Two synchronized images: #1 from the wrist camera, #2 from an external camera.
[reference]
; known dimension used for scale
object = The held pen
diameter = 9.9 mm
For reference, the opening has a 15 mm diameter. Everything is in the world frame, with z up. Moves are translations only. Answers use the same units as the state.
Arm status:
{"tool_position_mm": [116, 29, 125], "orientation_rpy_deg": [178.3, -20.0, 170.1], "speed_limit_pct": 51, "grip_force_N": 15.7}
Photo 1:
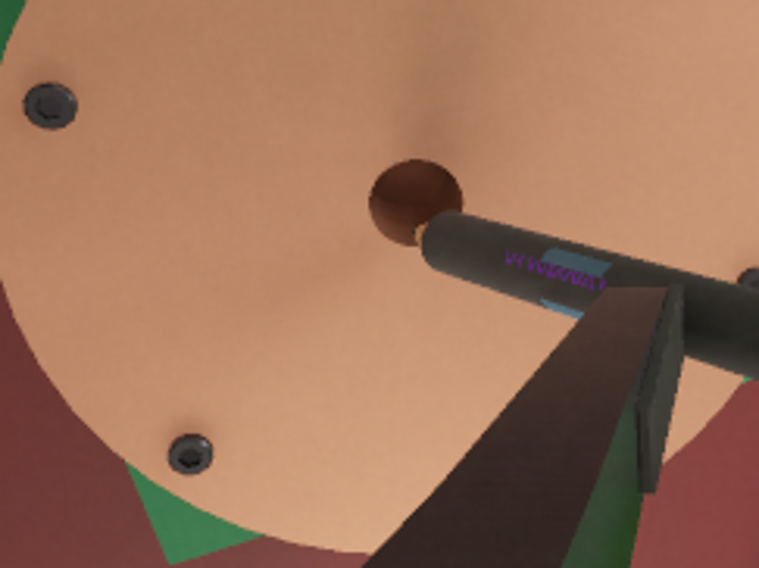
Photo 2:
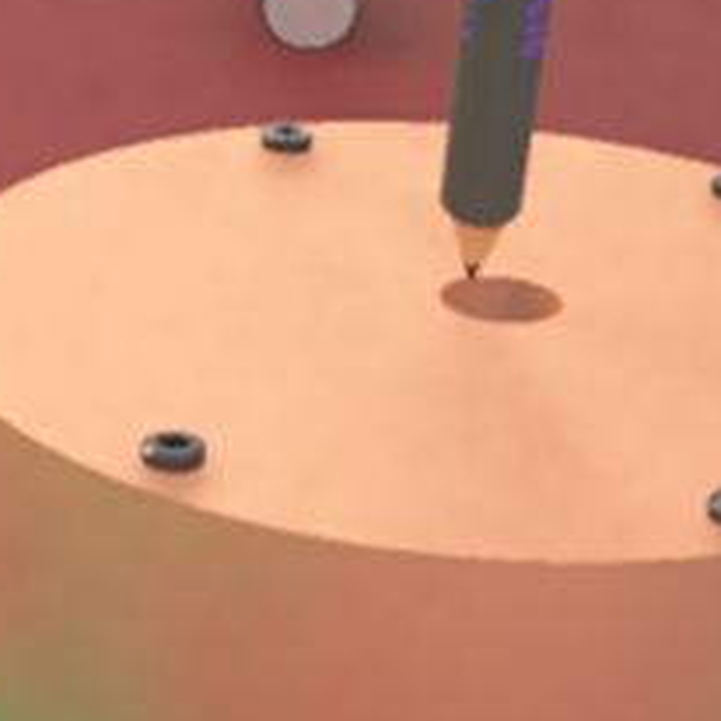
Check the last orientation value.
[178.3, -20.0, 170.1]
